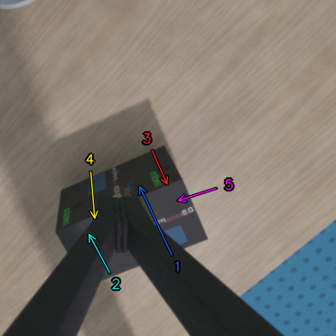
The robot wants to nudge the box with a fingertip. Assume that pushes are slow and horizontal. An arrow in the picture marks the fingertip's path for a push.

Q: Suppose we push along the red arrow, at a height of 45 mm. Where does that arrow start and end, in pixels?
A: From [152, 150] to [167, 183]

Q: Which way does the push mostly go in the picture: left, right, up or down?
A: down

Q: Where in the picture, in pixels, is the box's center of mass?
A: [127, 212]

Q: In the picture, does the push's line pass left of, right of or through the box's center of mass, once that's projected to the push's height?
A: Right of it

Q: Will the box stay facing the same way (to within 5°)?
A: No
